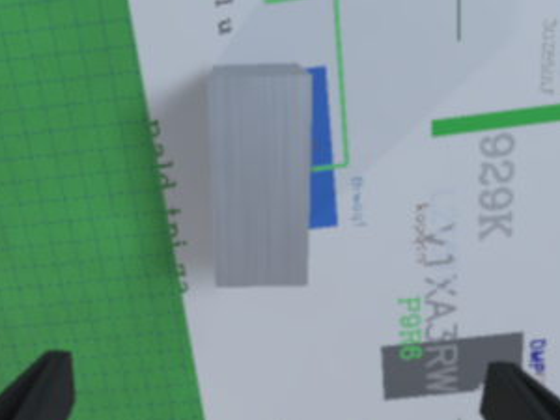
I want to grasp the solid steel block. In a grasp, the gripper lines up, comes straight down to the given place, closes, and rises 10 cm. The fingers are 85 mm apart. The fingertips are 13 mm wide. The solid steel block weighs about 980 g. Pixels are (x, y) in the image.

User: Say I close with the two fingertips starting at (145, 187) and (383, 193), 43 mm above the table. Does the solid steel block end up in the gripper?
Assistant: Yes
